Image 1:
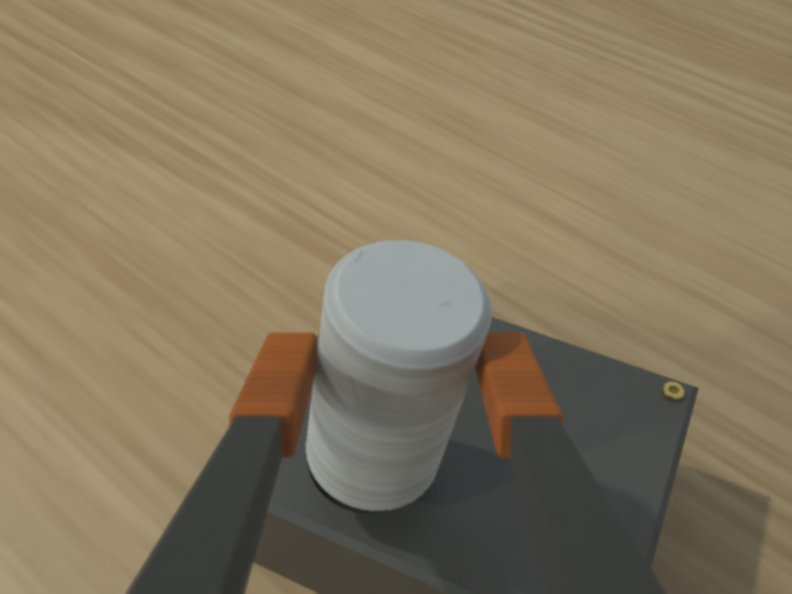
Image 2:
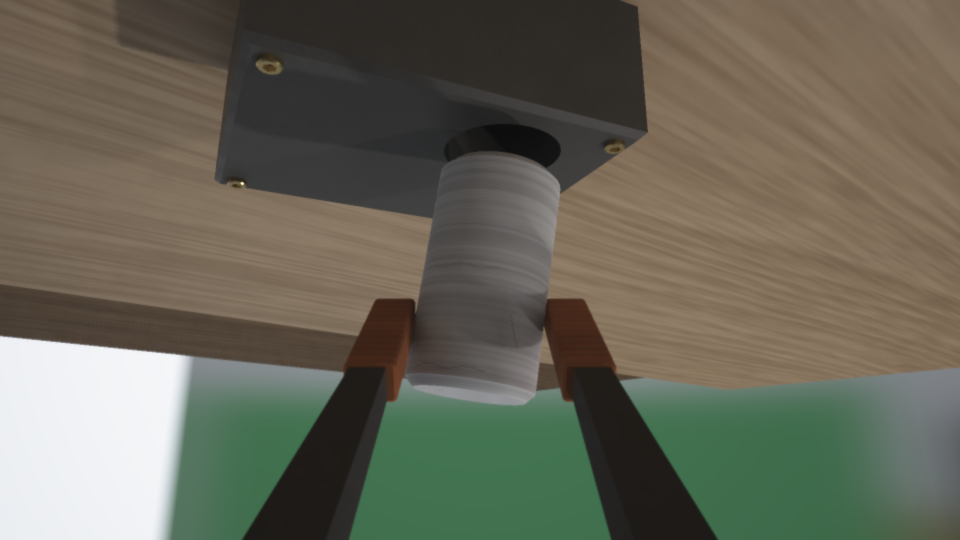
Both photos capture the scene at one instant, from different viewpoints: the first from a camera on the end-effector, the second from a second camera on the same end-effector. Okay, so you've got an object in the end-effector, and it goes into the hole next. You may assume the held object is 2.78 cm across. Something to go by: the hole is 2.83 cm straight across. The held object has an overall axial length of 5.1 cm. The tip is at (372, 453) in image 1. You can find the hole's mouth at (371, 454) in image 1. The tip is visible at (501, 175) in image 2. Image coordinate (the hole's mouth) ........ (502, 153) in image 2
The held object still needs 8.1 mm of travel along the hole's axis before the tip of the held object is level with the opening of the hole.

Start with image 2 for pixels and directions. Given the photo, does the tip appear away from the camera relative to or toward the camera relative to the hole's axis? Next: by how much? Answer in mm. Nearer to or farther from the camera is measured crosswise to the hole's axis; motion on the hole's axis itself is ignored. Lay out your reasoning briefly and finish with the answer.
Image 2: tip at (501, 175), hole at (502, 153)
Image 1: tip at (372, 453), hole at (371, 454)
Let g be the gap along the axis, d the offset away from image 2's camera, and s the offset to the right in image 2
s ≈ -0.3 mm
In image 2 it looks 5.1 mm out along the axis: 0.89 g + 0.45 d = 5.1
In image 1 it looks 0.1 mm out along the axis: 0.5 g + 0.86 d + 0.02 s = 0.1
Solving: g = 8.0 mm, d = -4.5 mm
Answer: Toward, 4.5 mm
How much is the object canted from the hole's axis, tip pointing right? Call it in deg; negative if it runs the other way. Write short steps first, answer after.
Tip at (501, 175)
50 mm back along its center line: (469, 390)
If it were straight, that would be at (503, 393)
The difference has a component of 34.3 px left
At about 4.75 px/mm, that's 34.3 / 4.75 = 7.2 mm
Its back end leans asin(7.2 / 50) = 8° that way, so its tip points right
Answer: 8
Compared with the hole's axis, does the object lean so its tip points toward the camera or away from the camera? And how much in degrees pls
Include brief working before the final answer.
If it were straight, the object would be seen about 65° from end-on
It's seen about 65° from end-on
Its back end leans 65 - 65 = 0°
Answer: 0°
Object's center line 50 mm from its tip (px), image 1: (409, 296)
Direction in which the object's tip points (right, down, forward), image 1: [-0.14, 0.66, 0.74]
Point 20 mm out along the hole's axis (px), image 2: (503, 230)
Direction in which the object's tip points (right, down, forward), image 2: [0.14, -0.95, 0.28]
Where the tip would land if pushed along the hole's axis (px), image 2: (501, 144)
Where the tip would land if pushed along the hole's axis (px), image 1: (373, 472)
